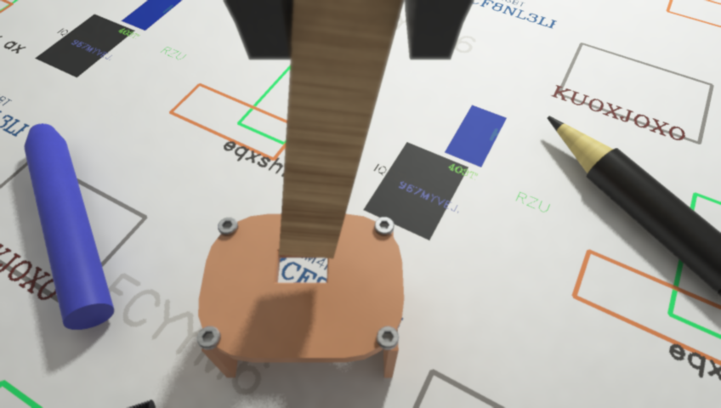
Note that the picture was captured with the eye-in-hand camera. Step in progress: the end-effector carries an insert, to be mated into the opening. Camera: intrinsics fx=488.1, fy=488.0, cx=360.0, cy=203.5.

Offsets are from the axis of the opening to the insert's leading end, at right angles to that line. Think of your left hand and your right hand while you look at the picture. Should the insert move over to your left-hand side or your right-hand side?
It should move over to the left-hand side.
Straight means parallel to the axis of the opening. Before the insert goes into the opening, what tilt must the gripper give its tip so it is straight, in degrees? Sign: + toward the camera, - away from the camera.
+3°
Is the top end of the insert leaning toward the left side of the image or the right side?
Right side
